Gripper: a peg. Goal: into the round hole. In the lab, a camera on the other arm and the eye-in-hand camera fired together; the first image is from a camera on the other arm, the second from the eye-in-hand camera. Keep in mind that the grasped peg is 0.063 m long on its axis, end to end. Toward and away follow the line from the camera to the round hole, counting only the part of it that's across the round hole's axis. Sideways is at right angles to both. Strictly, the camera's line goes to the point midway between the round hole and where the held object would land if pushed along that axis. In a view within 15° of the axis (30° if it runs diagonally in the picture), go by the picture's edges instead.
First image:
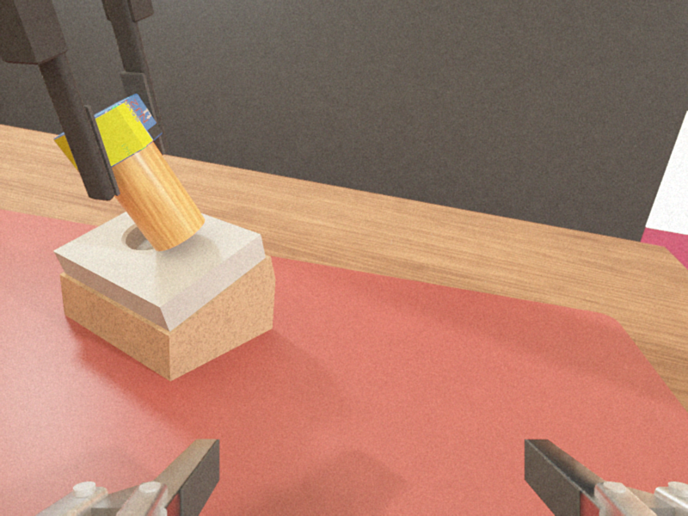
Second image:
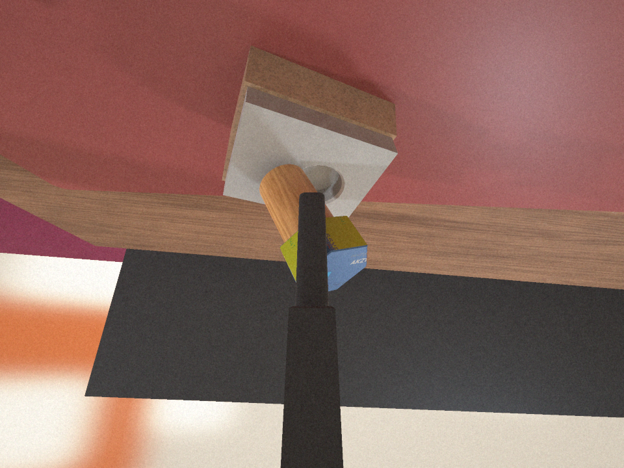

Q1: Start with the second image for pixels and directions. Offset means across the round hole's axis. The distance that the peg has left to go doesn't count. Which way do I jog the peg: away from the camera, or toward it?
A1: away
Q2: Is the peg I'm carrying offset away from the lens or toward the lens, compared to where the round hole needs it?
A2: It's offset toward the lens.
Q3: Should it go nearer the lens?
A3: No
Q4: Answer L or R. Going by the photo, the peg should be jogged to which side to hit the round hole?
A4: R
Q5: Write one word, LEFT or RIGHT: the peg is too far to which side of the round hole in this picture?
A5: LEFT
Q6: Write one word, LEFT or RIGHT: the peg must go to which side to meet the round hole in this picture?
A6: RIGHT
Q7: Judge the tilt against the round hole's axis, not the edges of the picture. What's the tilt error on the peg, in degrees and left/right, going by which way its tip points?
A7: 21° left
